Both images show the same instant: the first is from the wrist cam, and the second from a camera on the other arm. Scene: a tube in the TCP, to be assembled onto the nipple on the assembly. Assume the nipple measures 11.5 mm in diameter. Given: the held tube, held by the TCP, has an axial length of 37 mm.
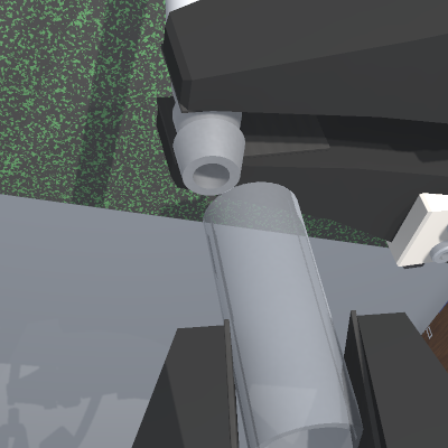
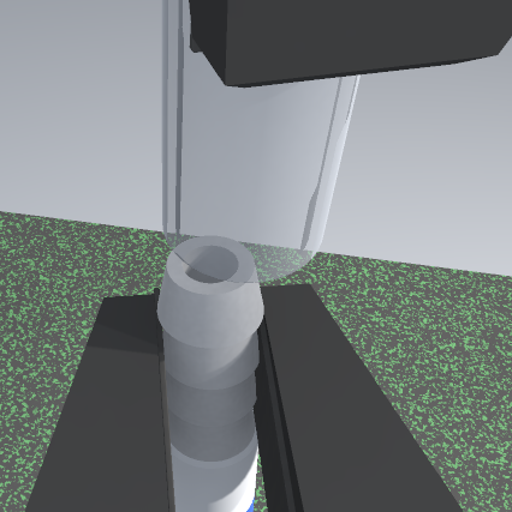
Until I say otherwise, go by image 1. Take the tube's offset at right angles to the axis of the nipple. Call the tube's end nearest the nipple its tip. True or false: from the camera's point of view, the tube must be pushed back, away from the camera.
True

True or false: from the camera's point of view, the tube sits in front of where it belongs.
True

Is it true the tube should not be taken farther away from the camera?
No

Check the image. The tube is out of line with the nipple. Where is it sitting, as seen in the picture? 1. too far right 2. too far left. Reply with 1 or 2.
1

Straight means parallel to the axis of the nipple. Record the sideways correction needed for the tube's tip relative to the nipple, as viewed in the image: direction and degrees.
Right, 6°

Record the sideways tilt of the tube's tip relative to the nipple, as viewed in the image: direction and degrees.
Left, 6°
